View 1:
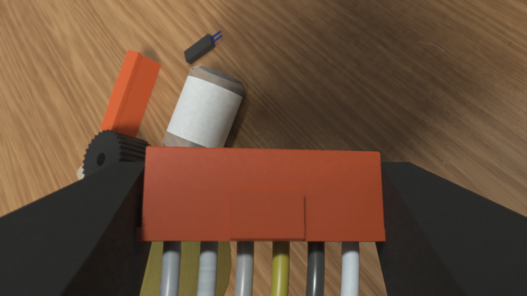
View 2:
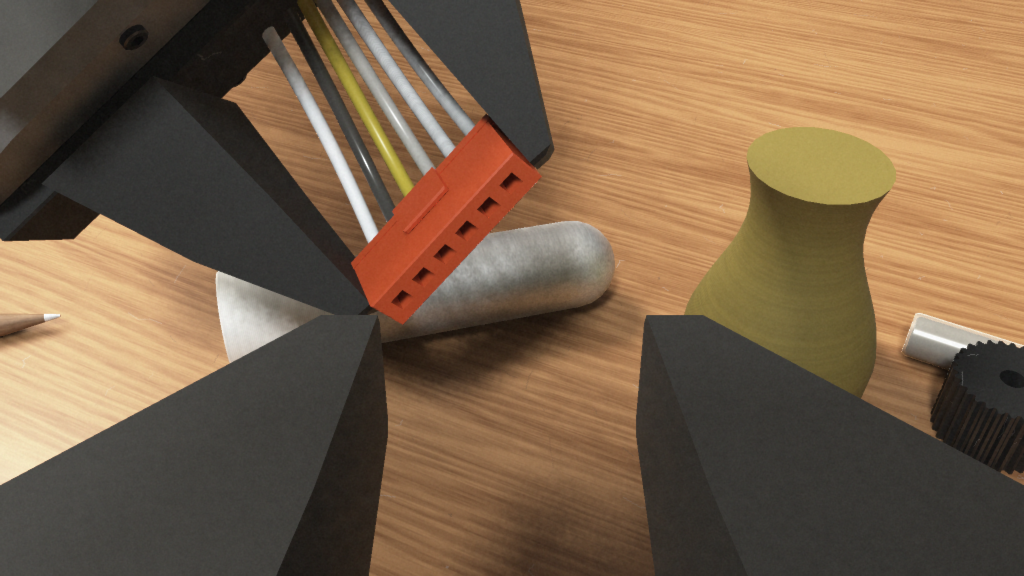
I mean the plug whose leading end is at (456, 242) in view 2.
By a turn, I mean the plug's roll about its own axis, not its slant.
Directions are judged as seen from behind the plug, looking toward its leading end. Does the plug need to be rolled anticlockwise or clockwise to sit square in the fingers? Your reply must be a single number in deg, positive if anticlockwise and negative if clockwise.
7

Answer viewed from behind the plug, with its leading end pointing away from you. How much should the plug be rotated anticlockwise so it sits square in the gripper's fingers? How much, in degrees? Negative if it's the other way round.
7

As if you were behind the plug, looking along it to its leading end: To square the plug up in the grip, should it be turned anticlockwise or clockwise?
Anticlockwise

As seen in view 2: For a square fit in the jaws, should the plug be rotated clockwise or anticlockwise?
Clockwise
